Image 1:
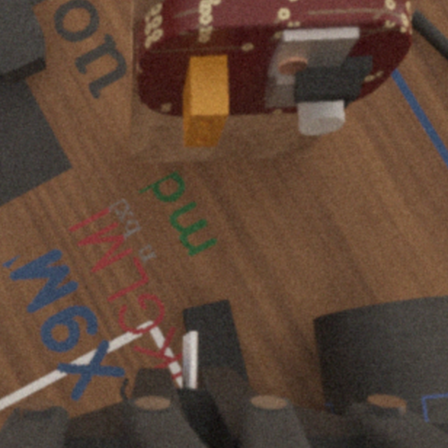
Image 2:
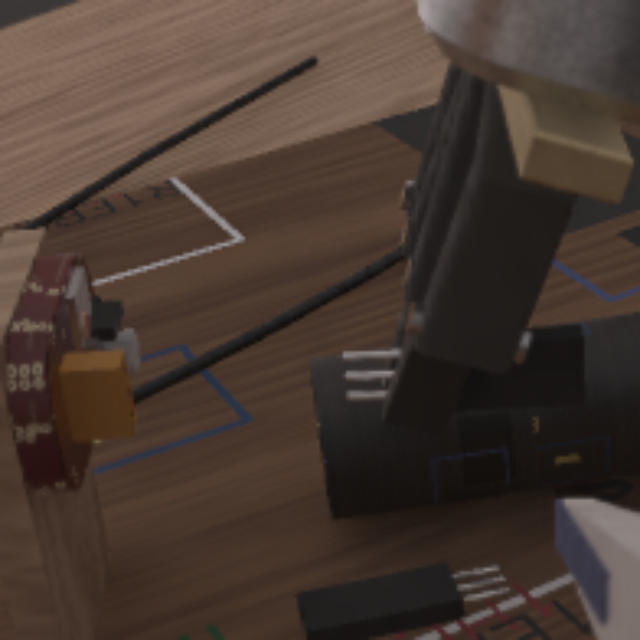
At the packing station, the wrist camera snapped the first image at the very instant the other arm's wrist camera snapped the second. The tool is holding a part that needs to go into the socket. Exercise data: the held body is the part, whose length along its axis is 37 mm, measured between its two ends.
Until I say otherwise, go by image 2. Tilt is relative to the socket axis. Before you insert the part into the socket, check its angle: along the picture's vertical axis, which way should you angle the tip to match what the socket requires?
Down
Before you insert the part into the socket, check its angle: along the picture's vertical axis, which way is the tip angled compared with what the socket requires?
Up
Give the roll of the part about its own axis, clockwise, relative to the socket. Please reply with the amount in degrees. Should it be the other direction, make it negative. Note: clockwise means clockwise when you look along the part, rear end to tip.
2.4
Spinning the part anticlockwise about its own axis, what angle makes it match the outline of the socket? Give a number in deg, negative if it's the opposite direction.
2.4
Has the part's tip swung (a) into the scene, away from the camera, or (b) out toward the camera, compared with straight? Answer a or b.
a
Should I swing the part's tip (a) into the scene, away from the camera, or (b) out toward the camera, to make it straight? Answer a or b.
b
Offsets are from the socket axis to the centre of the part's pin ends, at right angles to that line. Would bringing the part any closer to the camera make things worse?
Yes
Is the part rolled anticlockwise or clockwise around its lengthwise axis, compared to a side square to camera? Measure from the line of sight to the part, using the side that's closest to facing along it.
Anticlockwise
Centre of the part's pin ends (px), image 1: (190, 334)
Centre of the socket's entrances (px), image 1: (204, 131)
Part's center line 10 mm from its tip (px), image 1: (188, 395)
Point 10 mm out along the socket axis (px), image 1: (206, 189)
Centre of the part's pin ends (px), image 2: (345, 376)
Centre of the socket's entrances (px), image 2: (128, 393)
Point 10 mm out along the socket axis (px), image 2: (190, 389)
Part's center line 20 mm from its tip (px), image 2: (475, 370)
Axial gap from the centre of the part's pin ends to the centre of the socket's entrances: 35 mm
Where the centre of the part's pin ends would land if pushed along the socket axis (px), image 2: (123, 393)
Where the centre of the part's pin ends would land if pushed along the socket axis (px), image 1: (185, 127)
